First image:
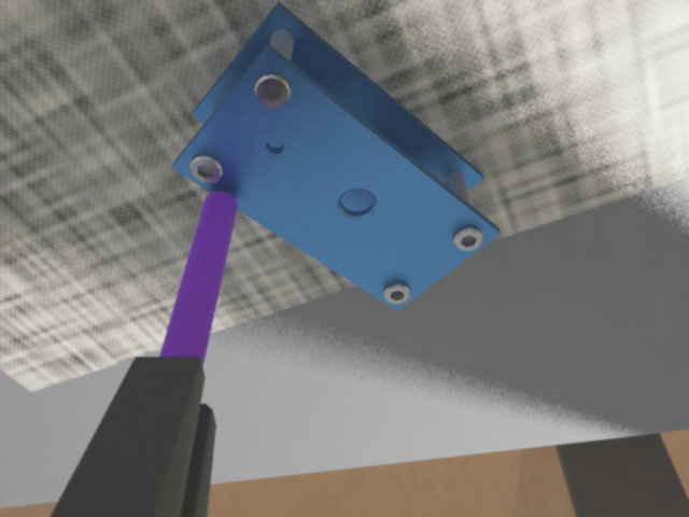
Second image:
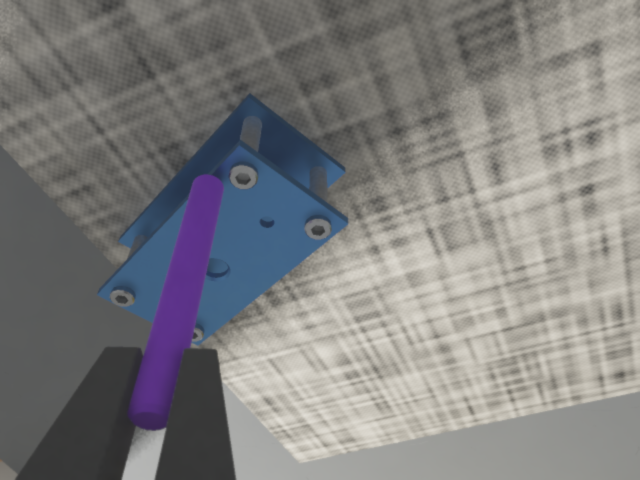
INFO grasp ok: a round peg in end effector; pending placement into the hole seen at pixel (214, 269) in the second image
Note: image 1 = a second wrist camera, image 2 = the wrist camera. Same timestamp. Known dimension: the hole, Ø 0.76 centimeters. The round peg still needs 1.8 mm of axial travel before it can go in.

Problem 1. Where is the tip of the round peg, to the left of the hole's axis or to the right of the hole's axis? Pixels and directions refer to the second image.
Left
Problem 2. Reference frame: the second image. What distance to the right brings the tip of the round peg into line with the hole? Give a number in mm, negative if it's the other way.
6
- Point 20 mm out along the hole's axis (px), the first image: (358, 264)
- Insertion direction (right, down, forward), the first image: [0.00, -0.67, 0.75]
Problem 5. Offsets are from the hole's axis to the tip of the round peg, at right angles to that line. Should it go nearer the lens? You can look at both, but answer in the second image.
No
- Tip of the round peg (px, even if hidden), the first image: (221, 202)
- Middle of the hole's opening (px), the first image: (357, 204)
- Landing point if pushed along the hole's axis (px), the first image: (222, 197)
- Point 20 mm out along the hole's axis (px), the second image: (202, 326)
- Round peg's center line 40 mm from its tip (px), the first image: (186, 341)
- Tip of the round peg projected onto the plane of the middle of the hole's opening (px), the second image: (209, 180)
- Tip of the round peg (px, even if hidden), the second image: (208, 185)
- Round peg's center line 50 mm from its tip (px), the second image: (165, 358)
